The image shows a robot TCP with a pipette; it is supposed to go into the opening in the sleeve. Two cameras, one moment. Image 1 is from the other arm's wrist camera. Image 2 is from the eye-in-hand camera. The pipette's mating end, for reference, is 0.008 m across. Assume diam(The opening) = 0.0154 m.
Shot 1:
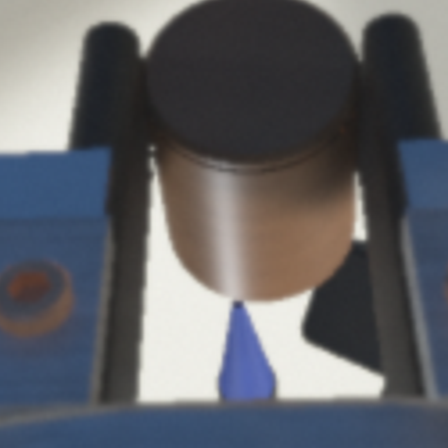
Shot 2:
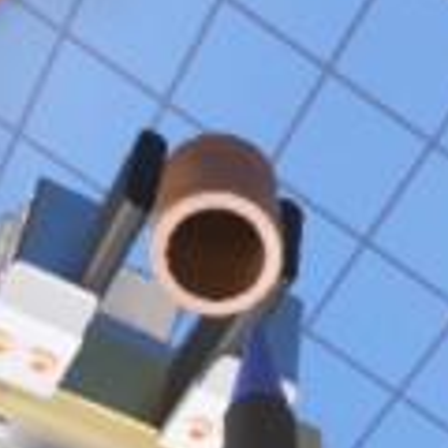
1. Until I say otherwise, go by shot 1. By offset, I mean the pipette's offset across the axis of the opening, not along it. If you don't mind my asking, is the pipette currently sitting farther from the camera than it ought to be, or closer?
farther
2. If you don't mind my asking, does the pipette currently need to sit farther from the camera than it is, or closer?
closer
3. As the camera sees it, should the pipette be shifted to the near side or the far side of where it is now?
the near side
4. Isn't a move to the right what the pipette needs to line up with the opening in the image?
Yes
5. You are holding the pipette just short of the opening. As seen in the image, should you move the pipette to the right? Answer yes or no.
Yes
